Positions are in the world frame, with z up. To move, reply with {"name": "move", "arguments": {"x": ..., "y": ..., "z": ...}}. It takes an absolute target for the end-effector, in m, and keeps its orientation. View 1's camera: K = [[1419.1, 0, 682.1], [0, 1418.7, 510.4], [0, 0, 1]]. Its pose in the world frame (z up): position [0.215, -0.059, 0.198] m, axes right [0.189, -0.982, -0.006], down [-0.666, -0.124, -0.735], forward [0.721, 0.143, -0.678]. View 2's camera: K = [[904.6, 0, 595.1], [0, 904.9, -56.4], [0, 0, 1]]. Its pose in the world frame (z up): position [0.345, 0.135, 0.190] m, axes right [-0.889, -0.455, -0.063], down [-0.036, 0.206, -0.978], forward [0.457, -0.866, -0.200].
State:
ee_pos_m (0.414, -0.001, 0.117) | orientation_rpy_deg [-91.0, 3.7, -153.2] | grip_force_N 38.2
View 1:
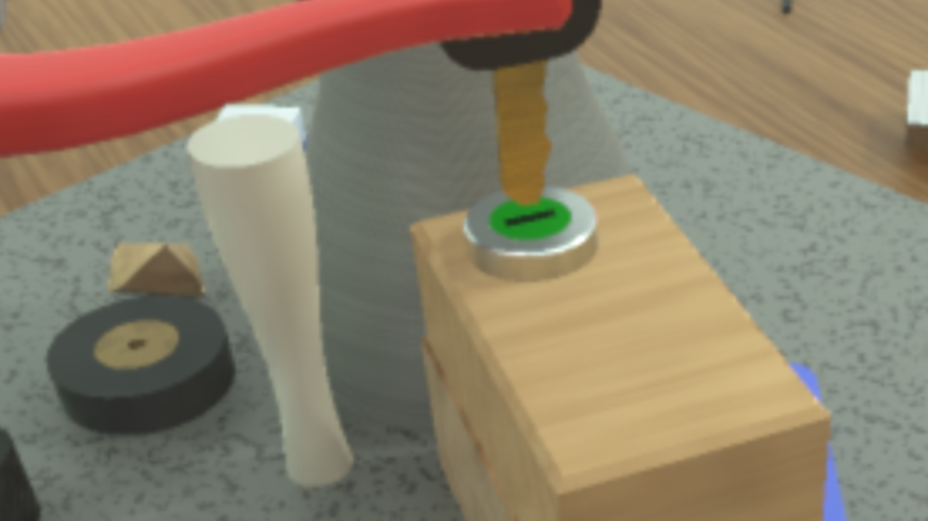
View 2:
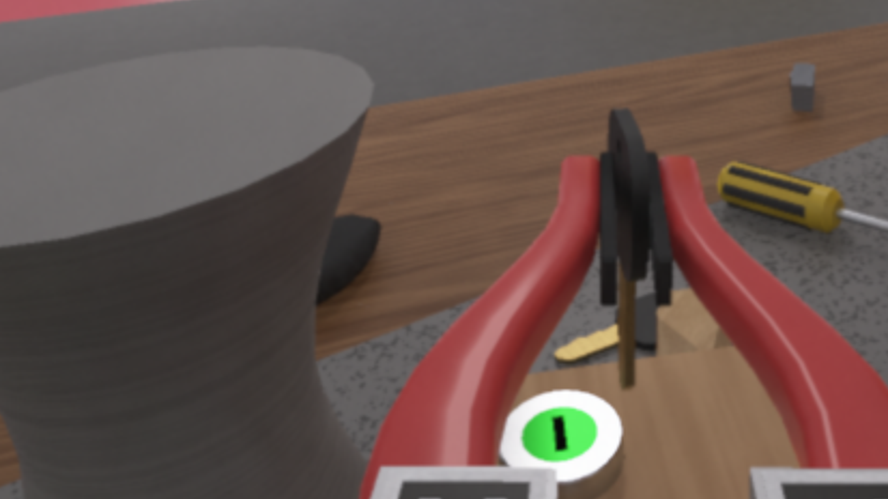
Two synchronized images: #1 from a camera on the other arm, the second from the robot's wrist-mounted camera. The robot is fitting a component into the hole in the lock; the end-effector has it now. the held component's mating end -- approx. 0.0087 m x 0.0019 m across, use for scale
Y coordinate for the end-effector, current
-0.001 m

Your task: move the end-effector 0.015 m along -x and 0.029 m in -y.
{"name": "move", "arguments": {"x": 0.399, "y": -0.030, "z": 0.117}}

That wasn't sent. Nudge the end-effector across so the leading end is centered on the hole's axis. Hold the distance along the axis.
{"name": "move", "arguments": {"x": 0.426, "y": 0.003, "z": 0.117}}
